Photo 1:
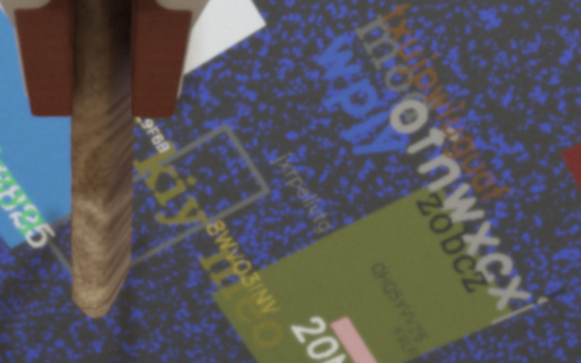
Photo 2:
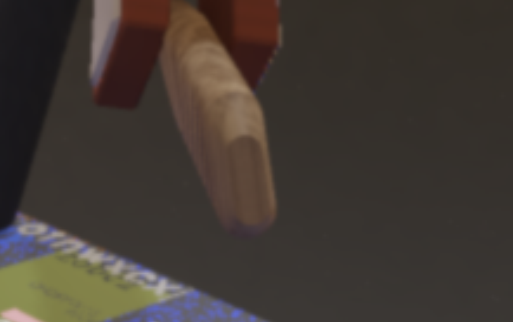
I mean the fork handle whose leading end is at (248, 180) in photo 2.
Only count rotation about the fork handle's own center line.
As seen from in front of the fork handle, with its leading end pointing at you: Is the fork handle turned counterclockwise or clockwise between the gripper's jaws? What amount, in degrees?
19 deg counterclockwise
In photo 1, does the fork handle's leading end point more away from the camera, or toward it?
Away
